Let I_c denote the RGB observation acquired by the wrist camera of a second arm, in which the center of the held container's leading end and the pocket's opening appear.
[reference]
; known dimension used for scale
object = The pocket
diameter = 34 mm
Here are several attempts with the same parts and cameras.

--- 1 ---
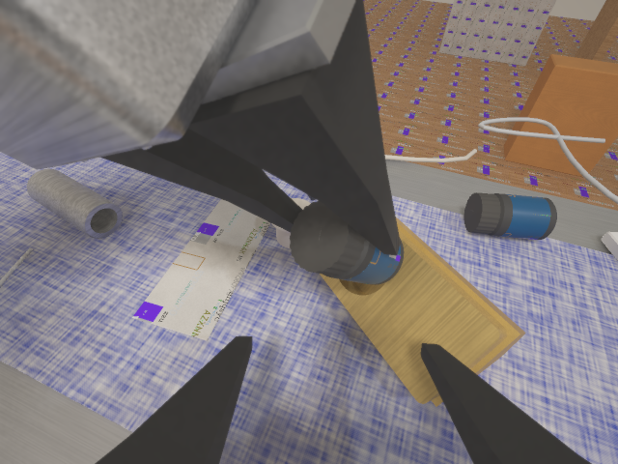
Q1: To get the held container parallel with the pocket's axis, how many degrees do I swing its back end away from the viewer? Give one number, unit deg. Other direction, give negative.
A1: 0
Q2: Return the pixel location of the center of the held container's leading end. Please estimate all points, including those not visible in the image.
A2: [376, 255]
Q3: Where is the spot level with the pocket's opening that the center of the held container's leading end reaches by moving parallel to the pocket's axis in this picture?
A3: [382, 256]

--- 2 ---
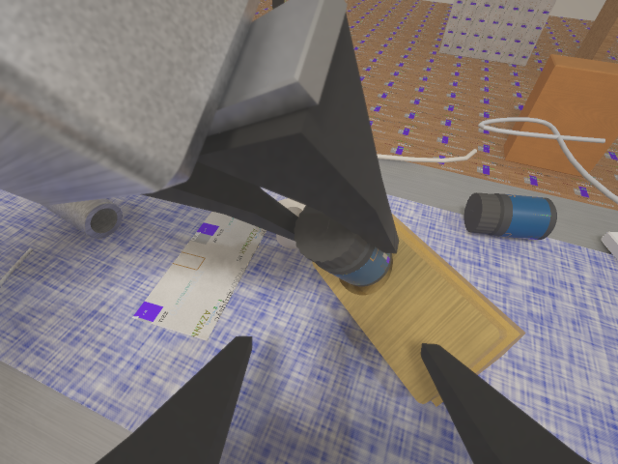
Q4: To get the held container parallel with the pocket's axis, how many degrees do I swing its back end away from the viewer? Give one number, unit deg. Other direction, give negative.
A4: 9
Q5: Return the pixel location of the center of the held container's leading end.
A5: [364, 258]
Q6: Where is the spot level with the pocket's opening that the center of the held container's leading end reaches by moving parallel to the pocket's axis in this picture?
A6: [366, 259]

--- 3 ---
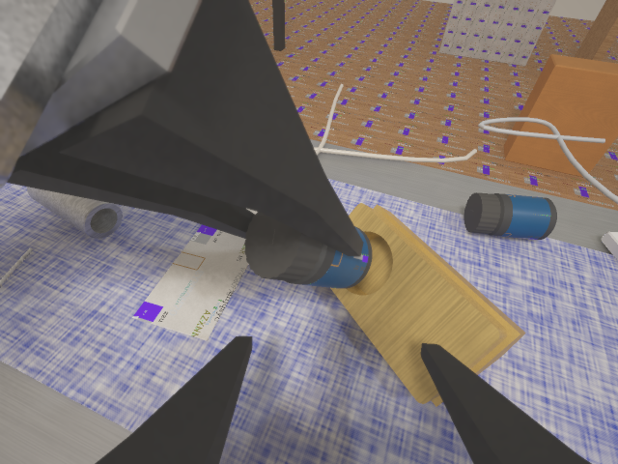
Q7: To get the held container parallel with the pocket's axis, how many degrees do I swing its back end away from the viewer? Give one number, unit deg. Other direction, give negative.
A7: 0
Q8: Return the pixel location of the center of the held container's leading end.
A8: [345, 256]
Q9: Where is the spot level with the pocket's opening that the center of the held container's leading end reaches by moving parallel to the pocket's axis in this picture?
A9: [369, 263]

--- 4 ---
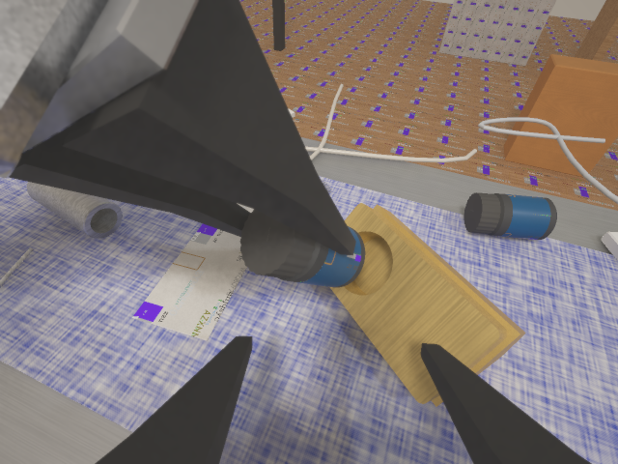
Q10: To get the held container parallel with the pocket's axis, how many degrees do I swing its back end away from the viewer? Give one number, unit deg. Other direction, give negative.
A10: 0
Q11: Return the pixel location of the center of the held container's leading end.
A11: [339, 256]
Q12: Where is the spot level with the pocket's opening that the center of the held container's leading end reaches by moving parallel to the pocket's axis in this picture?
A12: [362, 262]

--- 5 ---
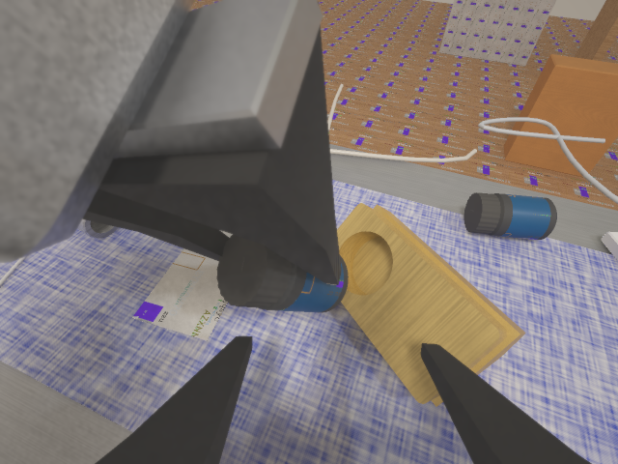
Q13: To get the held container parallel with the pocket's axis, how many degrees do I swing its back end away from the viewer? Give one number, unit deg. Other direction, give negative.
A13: -2
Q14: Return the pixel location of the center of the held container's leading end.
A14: [324, 280]
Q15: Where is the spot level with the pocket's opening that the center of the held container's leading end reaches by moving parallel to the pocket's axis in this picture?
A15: [353, 284]

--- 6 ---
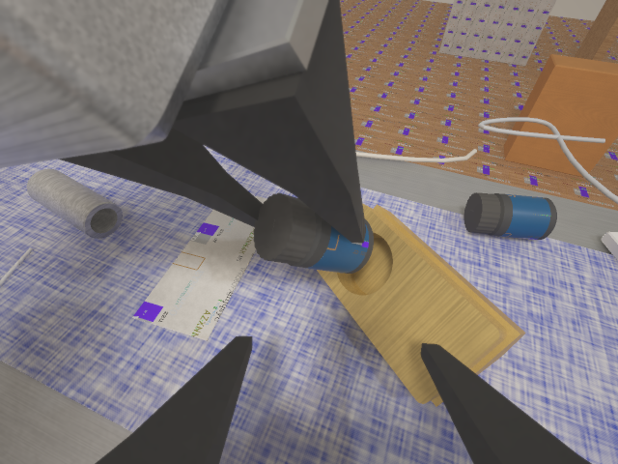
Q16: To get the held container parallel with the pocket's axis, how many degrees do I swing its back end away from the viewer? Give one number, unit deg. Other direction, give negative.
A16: -10
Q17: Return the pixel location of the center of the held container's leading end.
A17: [352, 244]
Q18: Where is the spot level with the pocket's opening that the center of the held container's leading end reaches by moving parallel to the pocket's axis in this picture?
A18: [364, 248]

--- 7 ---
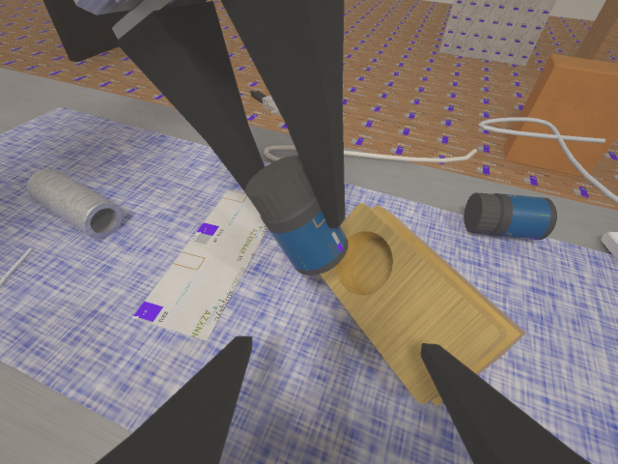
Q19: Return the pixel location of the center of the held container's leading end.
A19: [321, 254]
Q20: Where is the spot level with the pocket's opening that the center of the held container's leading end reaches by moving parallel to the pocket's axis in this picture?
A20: [344, 260]
